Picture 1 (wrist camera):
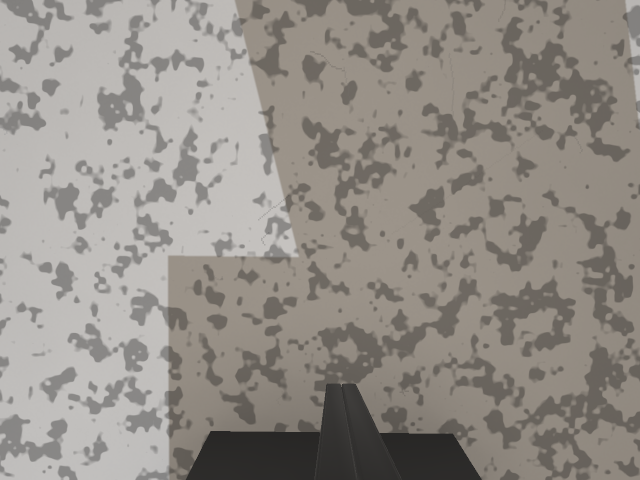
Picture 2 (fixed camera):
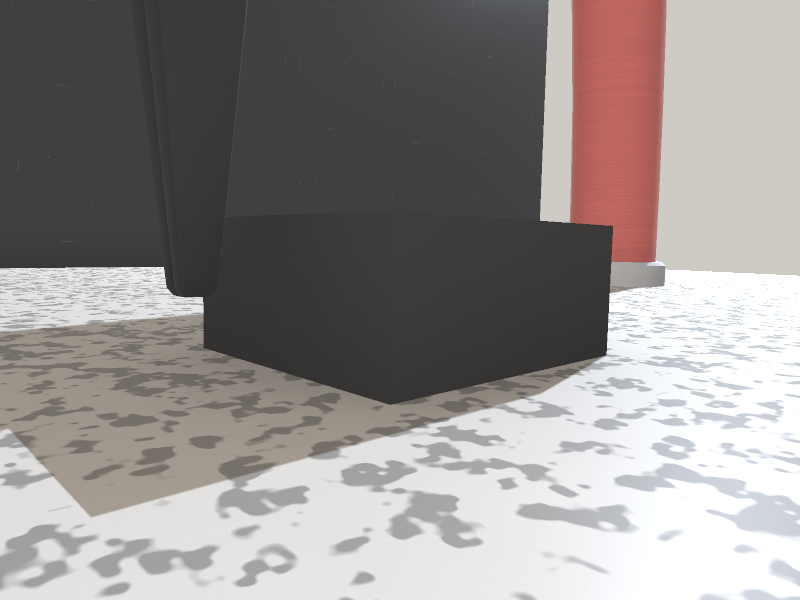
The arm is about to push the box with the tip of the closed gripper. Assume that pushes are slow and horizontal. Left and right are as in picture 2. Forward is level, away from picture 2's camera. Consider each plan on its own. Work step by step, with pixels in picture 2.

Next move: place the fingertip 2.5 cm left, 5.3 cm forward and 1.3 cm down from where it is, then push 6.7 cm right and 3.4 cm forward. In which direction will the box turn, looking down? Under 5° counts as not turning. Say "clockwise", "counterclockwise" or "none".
Center of mass: [406, 287]
Path: [169, 322] to [388, 313]
Looking along the push, its line passes 4.2 cm left of the center of mass.
Pushing on the left turns it clockwise.
Answer: clockwise

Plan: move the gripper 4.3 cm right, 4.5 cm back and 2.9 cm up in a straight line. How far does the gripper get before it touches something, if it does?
Path of the gripper's tip: [192, 295] to [384, 121]
Height above the table: 1.9 cm to 4.8 cm
Nothing is in the way.
Answer: All the way
